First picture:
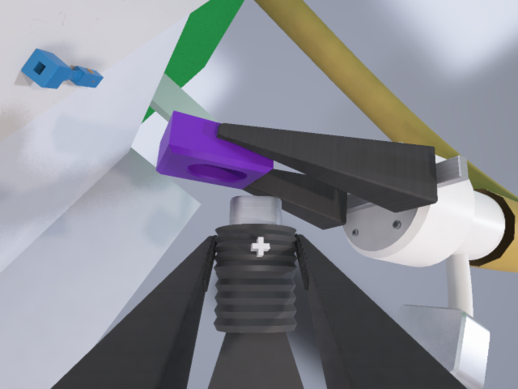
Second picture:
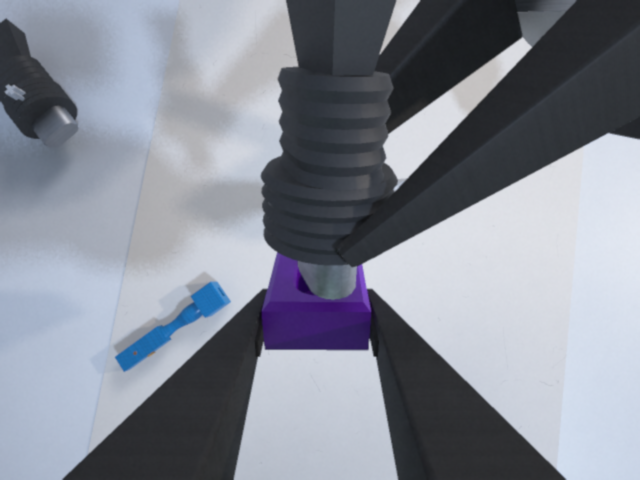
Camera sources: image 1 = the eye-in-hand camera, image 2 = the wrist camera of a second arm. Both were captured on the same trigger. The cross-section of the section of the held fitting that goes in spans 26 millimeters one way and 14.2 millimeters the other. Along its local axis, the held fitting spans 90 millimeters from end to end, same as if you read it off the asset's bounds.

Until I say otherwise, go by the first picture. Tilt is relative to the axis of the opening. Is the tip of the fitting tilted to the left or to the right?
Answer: The tip is tilted to the left.

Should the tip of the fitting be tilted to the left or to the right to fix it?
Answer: The tip should be tilted to the right.

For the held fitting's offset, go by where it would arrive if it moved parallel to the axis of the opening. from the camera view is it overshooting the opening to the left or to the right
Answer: to the right

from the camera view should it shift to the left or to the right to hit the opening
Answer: to the left

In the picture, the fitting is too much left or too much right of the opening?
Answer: Too much right

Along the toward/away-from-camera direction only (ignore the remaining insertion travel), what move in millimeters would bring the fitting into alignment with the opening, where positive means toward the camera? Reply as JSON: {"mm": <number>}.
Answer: {"mm": 5.5}
